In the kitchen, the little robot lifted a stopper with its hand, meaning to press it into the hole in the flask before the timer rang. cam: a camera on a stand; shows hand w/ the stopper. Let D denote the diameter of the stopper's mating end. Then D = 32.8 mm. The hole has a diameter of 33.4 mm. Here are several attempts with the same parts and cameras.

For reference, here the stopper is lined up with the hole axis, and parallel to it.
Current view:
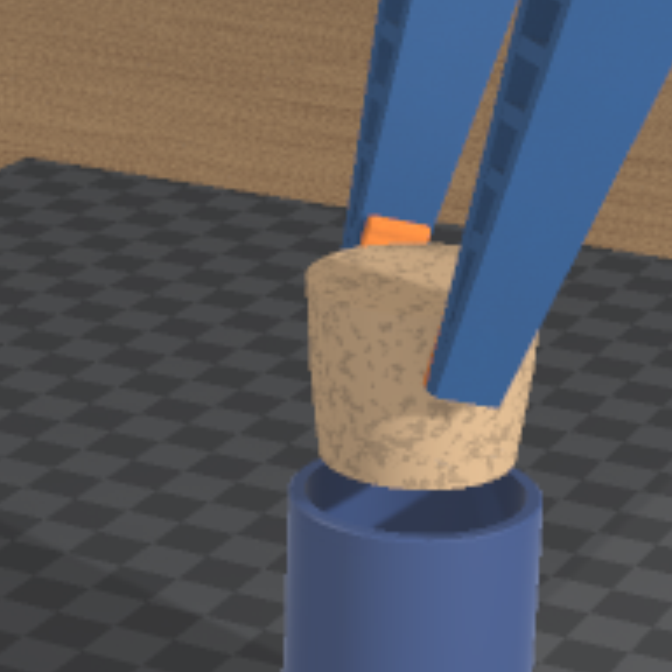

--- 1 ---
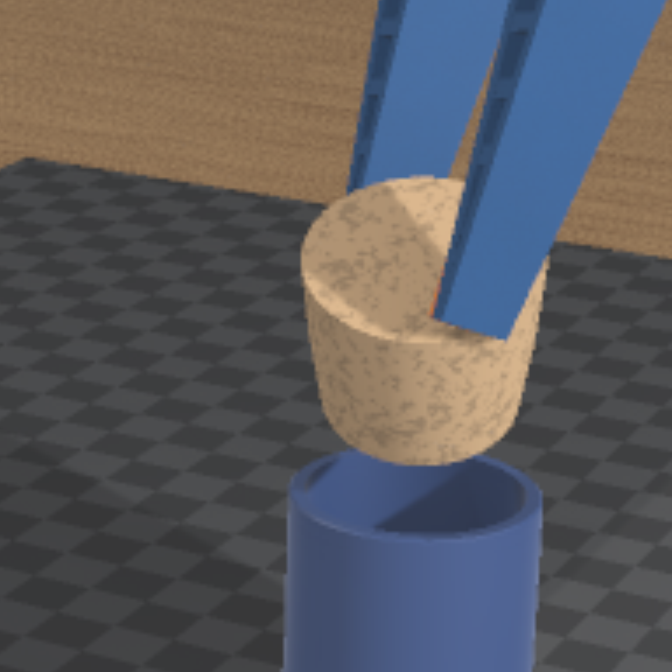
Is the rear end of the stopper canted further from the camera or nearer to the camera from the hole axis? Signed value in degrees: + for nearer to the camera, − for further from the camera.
25

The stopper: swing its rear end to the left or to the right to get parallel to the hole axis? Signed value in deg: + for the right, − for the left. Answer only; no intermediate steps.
1

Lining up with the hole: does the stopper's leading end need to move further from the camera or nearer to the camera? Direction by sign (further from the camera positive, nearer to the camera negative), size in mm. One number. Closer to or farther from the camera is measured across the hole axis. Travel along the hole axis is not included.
0.3

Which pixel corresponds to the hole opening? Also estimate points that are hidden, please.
[415, 490]

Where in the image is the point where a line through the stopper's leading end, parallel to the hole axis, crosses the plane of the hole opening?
[415, 491]

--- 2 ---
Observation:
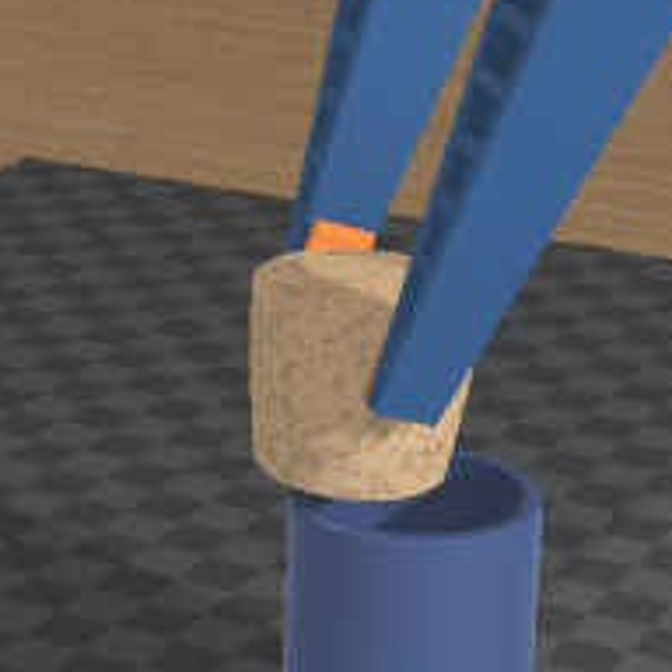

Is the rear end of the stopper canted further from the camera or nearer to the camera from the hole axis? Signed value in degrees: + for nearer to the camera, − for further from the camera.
2

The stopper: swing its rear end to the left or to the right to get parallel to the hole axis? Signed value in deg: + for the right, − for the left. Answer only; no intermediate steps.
-4

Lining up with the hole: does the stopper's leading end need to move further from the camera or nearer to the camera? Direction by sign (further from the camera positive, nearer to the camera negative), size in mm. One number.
-2.8

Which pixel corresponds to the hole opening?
[415, 490]

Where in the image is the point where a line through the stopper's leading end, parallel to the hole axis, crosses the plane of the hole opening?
[348, 480]

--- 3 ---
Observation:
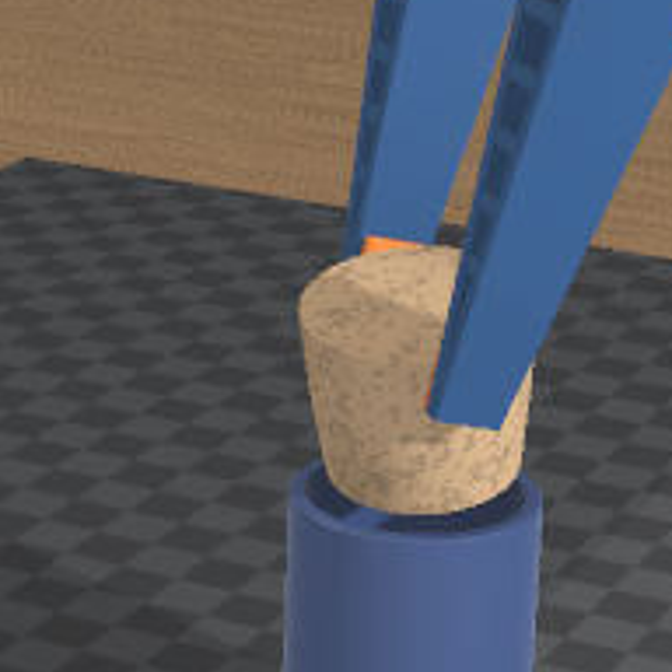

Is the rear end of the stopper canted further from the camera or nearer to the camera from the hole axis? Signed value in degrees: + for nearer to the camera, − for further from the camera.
11

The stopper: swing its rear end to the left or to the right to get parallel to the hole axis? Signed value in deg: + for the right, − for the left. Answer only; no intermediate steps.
4

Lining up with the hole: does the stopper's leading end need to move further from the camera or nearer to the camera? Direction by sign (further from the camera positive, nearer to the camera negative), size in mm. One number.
-3.3

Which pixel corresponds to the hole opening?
[415, 490]

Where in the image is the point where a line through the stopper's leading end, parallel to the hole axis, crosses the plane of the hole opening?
[421, 482]

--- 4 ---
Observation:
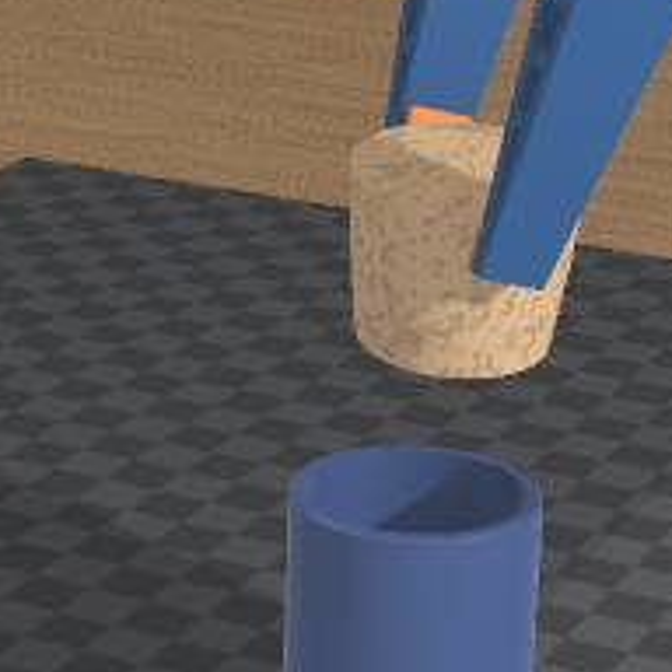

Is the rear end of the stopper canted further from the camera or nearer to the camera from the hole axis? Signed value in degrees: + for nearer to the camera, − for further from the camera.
7

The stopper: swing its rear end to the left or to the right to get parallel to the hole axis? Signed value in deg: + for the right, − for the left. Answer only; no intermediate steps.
-3

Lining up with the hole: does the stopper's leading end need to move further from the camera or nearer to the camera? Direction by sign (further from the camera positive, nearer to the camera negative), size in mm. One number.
-11.6

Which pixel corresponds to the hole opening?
[415, 490]

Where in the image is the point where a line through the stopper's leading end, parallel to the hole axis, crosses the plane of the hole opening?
[445, 463]
